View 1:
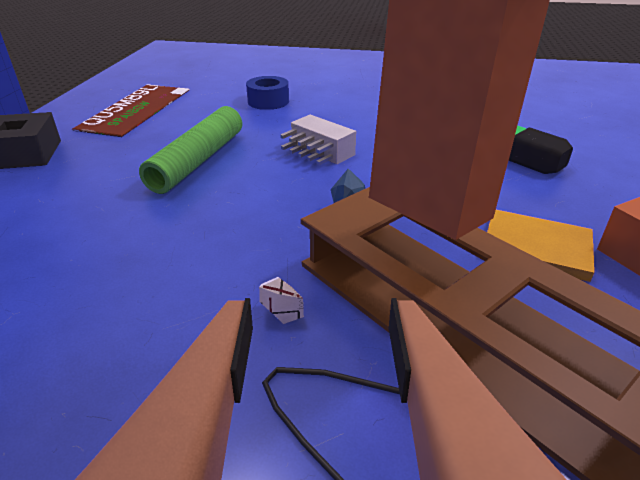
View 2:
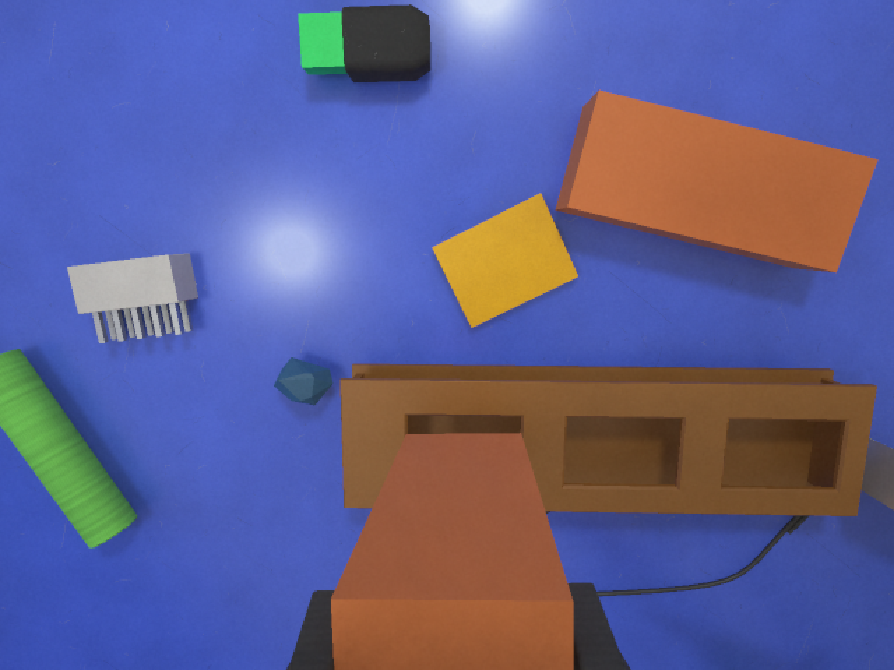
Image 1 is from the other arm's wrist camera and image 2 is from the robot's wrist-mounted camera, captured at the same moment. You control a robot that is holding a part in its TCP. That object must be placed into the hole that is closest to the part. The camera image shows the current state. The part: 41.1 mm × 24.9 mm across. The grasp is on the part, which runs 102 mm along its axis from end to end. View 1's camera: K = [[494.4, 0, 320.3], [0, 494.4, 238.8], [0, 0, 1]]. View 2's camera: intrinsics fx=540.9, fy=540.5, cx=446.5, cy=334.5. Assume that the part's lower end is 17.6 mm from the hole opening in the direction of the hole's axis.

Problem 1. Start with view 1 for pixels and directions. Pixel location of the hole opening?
[422, 245]
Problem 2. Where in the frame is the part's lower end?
[429, 207]
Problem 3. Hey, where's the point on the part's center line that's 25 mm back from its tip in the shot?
[440, 146]
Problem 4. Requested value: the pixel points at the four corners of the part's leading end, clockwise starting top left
[368, 197], [408, 181], [493, 218], [455, 240]
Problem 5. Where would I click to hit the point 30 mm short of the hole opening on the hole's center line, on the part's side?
[431, 180]
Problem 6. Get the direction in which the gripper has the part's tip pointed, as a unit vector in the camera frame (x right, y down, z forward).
[-0.04, 0.85, 0.52]
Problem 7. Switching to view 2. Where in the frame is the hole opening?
[463, 451]
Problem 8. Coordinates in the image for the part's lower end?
[464, 467]
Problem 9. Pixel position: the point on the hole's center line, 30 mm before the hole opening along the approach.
[464, 485]
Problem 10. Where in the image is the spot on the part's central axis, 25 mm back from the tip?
[462, 494]
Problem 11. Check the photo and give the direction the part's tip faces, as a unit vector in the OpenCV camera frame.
[0.05, -0.09, 0.99]
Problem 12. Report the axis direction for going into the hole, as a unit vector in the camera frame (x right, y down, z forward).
[0.02, -0.18, 0.98]
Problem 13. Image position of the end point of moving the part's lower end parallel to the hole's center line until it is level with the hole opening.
[463, 448]
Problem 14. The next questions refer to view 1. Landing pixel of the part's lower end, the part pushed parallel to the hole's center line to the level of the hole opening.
[423, 244]
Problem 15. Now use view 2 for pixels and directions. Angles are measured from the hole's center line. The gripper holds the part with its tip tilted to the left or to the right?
The tip is tilted to the right.
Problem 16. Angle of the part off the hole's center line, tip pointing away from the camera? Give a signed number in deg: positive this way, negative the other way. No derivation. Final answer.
5
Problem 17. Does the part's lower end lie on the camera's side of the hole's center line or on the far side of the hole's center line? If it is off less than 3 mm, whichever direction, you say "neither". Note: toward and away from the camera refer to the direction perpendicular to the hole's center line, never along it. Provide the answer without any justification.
neither
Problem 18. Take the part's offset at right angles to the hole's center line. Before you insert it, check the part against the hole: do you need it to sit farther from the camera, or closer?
Farther
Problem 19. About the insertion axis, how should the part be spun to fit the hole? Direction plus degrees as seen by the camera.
CW 2°
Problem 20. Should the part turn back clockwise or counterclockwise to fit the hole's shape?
clockwise
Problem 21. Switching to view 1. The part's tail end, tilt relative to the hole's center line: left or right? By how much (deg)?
1° right
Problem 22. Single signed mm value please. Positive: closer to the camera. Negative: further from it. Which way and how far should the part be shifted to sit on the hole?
1
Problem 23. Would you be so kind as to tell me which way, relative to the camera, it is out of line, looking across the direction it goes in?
Away from the camera
